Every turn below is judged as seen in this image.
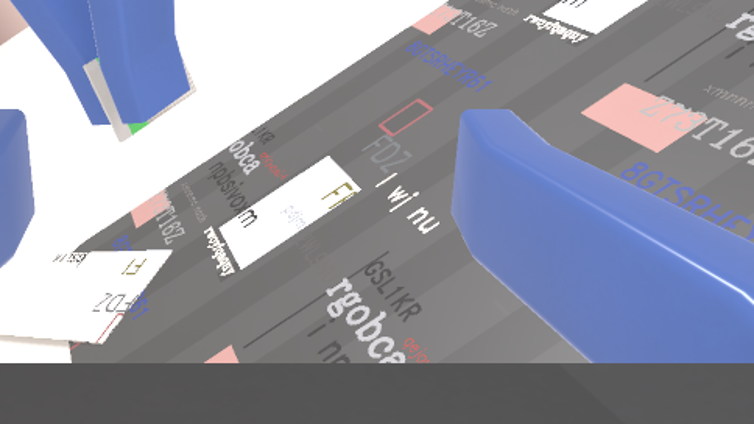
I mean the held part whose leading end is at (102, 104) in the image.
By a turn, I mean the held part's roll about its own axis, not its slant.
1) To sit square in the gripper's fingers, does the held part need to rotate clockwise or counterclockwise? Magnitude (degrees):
Clockwise, 5°
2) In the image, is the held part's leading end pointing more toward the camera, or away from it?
Toward
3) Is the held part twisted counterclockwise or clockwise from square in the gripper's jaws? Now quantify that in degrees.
Counterclockwise, 5°
